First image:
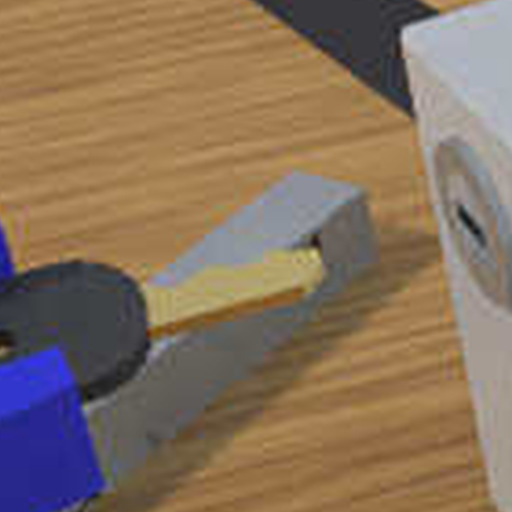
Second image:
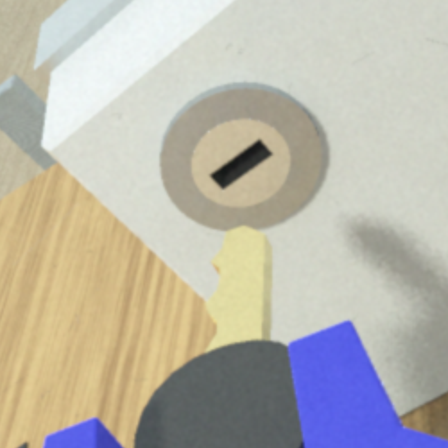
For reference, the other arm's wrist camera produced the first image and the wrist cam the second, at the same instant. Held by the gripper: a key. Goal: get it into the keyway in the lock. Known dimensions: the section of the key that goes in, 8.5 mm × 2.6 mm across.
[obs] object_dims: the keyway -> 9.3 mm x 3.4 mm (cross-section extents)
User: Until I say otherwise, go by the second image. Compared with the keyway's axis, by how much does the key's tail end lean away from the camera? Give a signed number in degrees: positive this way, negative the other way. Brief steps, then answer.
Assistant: If it were straight, the key would be seen about 36° from end-on
It's seen about 40° from end-on
Its tail end leans 40 - 36 = 4° farther from the camera, so its leading end points closer to the camera
So: 4

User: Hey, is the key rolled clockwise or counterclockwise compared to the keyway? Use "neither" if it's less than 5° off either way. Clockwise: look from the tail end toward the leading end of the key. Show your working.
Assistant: Across its leading end, its midline runs from (229, 238) to (247, 232)
Matched to the keyway, that would run from (231, 240) to (246, 231)
So it's rolled about 12° clockwise
So: clockwise

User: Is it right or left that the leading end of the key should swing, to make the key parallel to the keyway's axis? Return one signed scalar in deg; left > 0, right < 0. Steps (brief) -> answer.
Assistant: Leading end at (238, 235)
30 mm back along its center line: (228, 415)
If it were straight, that would be at (260, 403)
The difference has a component of 33.4 px left
At about 9.3 px/mm, that's 33.4 / 9.3 = 3.6 mm
Its tail end leans asin(3.6 / 30) = 7° that way, so its leading end points right
So: 7

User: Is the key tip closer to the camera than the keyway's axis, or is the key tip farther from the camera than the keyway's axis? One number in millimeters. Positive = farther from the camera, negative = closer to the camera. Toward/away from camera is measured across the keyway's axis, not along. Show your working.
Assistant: The second image: leading end at (238, 235), keyway at (240, 164)
The first image: leading end at (320, 261), keyway at (471, 224)
Let g be the gap along the axis, d the offset away from the second image's camera, and s the offset to the right in the second image
s ≈ -1.6 mm
In the second image it looks 8.7 mm out along the axis: 0.53 g + 0.85 d + 0.01 s = 8.7
In the first image it looks 19.1 mm out along the axis: 0.97 g + 0.23 d - 0.11 s = 19.1
Solving: g = 20.0 mm, d = -2.2 mm
So: -2.2
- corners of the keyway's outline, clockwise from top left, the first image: (455, 198), (483, 229), (487, 250), (459, 219)
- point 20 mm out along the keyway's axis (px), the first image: (326, 279)
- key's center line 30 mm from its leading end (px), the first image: (71, 331)
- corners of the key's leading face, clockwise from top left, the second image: (225, 231), (243, 225), (251, 240), (234, 246)
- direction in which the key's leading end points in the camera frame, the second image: [0.07, -0.78, 0.62]
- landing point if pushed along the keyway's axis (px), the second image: (228, 152)
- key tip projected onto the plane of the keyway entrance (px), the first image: (467, 206)
